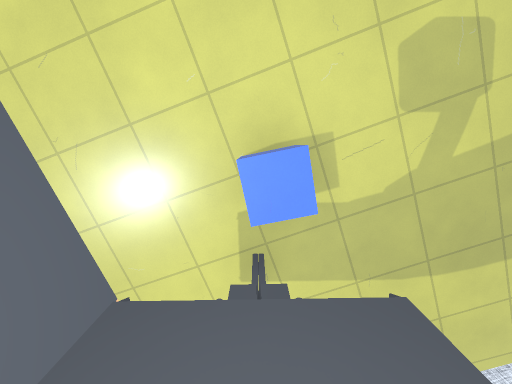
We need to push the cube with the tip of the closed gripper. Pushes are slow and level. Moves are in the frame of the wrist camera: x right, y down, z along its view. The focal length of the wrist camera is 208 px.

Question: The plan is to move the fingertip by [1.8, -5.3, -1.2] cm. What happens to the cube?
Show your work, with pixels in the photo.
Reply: The push goes from [258, 264] to [285, 192].
In the photo, it goes mostly up.
The center of mass is at [275, 181].
The push's line passes right of the center of mass.
Pushing up, right of the center of mass, turns it counterclockwise.
Answer: It slides, and turns counterclockwise by about 15° (seen from above).
